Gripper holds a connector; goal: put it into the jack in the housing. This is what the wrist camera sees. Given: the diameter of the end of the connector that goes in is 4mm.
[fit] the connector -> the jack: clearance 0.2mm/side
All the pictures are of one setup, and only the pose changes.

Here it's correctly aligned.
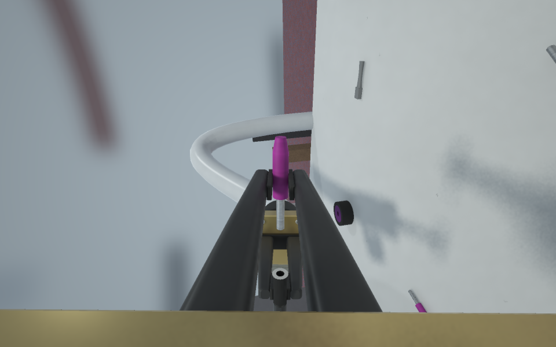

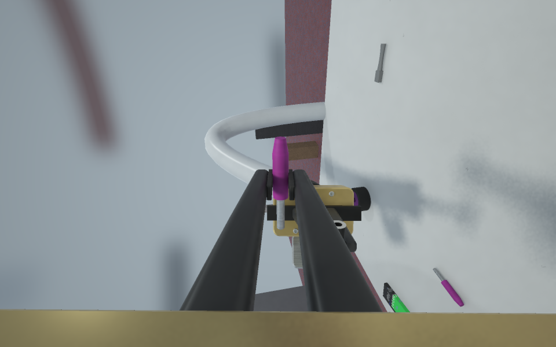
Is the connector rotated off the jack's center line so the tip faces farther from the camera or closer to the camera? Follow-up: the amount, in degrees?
Farther, 2.1°
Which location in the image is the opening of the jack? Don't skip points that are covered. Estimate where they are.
(338, 224)
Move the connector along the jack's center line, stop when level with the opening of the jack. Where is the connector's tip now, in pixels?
(280, 234)
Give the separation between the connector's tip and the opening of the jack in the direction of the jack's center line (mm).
4.0 mm

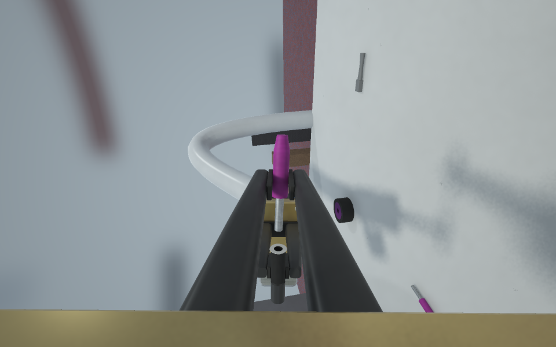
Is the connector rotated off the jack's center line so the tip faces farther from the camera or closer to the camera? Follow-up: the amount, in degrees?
Closer, 5.0°
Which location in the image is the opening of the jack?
(278, 248)
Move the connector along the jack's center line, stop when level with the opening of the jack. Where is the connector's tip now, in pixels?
(278, 248)
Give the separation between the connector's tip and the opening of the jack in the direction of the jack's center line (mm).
10.5 mm

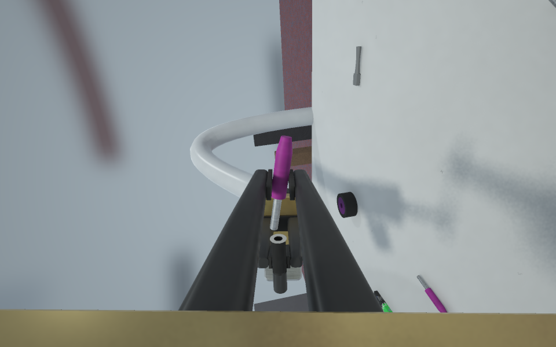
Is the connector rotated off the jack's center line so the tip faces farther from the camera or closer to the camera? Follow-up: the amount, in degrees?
0.0°
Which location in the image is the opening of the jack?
(278, 238)
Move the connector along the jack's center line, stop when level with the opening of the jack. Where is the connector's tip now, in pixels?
(274, 240)
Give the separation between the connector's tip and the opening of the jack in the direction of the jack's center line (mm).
6.5 mm

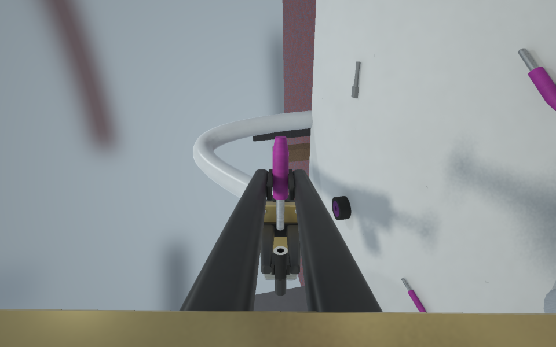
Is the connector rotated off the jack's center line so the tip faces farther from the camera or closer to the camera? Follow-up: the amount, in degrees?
0.0°
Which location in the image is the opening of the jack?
(280, 250)
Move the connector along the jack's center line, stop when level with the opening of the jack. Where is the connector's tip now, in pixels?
(280, 273)
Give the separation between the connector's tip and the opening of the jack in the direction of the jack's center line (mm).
27.9 mm

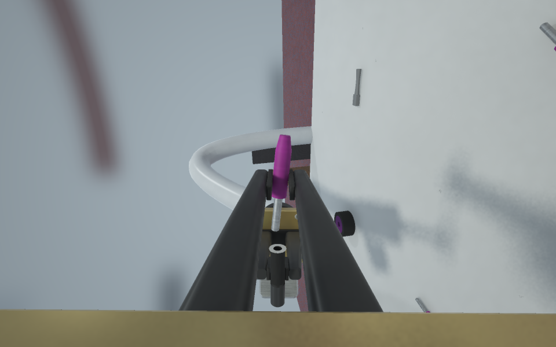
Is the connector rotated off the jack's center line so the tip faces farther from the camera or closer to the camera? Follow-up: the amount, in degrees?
0.0°
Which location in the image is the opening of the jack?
(277, 248)
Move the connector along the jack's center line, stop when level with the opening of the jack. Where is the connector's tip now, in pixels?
(275, 248)
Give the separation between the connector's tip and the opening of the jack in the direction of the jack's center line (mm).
10.1 mm

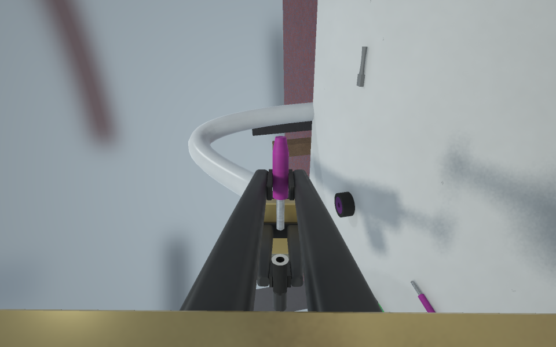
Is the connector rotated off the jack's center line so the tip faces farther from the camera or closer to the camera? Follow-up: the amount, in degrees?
Closer, 1.1°
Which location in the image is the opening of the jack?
(280, 259)
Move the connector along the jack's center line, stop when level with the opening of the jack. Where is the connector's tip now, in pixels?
(280, 254)
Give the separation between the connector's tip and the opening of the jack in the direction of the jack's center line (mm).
15.7 mm

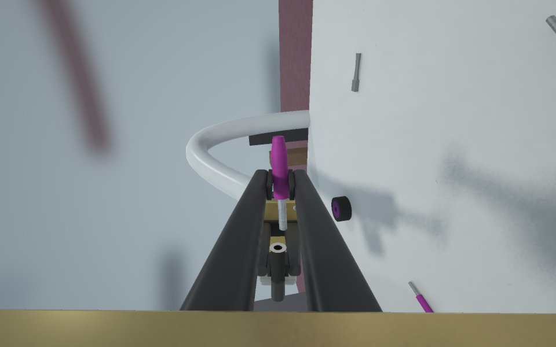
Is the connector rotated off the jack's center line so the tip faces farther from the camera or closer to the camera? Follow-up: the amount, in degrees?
Closer, 0.1°
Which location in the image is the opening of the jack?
(278, 247)
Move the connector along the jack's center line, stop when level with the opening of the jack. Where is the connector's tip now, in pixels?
(283, 248)
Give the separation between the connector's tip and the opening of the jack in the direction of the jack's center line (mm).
11.2 mm
